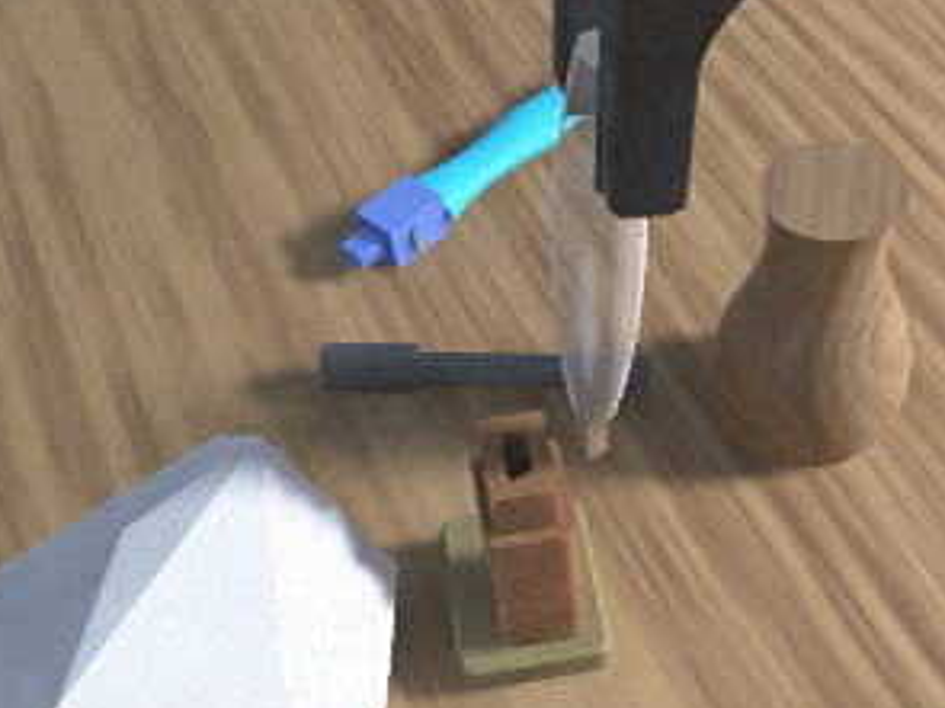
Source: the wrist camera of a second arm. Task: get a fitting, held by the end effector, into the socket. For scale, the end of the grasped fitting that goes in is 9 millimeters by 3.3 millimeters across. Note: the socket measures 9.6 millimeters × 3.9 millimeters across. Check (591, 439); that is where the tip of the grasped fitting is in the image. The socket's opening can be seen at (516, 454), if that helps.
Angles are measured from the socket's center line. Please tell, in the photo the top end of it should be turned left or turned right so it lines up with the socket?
left
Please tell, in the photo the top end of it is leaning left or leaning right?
right
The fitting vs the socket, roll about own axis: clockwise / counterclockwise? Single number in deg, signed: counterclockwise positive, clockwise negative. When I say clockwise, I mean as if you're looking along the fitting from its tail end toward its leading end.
+3
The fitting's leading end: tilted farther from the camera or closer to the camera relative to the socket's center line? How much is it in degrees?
closer, 7°
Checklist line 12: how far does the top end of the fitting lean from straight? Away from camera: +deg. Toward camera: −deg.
7°
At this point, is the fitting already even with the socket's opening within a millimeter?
yes
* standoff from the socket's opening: 0.6 mm
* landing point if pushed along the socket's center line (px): (591, 442)
